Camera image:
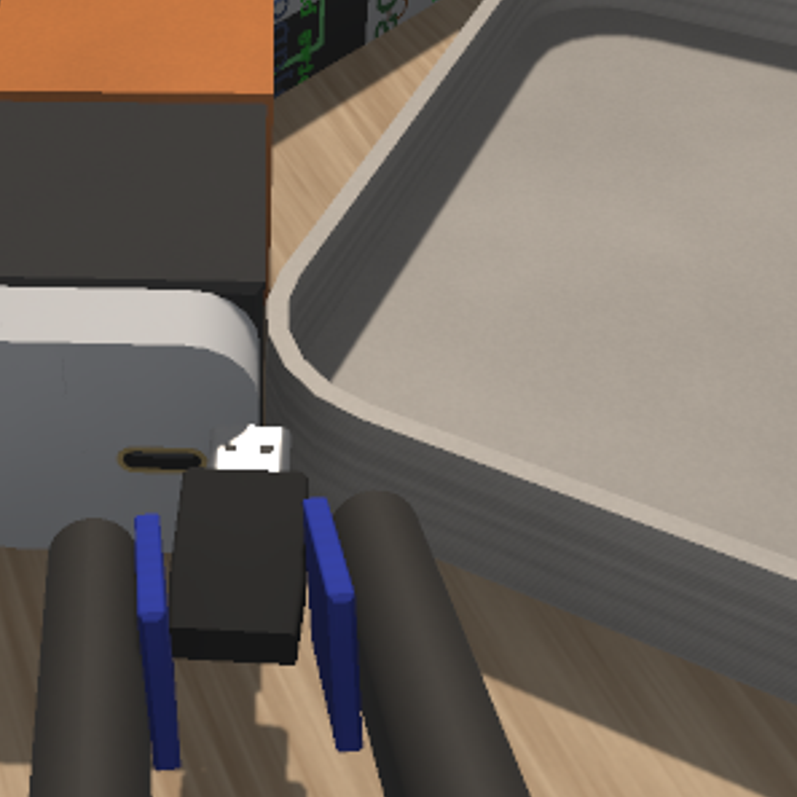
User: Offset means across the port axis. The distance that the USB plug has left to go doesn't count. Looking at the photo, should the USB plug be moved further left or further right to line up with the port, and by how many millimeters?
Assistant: Further left, 9.2 mm
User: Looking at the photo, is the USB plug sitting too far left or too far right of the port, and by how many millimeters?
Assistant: Too far right, 9.2 mm
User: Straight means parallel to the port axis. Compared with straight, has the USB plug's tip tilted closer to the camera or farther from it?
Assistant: Closer to the camera.
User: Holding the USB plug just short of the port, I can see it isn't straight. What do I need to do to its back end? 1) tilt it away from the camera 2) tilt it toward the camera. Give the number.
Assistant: 2
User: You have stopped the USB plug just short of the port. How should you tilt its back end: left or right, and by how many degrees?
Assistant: Right, 3°
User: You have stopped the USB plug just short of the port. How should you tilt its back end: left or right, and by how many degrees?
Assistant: Right, 3°
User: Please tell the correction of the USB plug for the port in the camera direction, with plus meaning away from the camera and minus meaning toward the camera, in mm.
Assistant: +7.9 mm
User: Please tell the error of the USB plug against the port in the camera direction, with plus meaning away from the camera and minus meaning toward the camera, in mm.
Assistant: -7.9 mm
